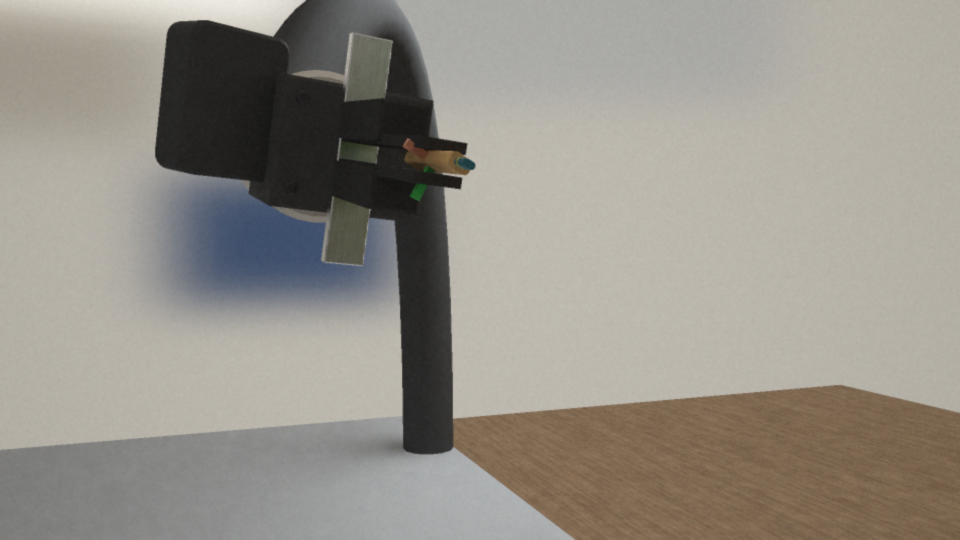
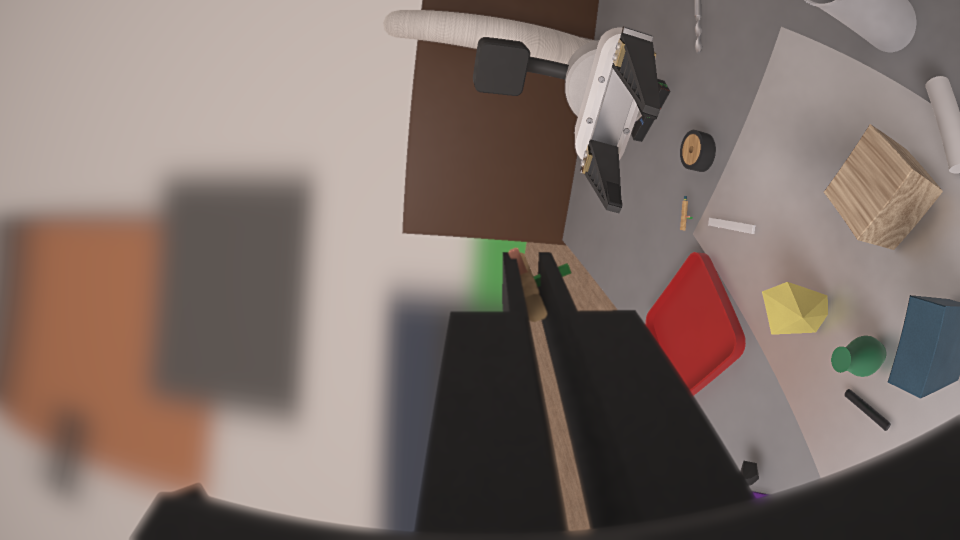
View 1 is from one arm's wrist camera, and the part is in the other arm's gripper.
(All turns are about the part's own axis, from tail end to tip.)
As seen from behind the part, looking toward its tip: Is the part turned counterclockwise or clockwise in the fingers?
counterclockwise
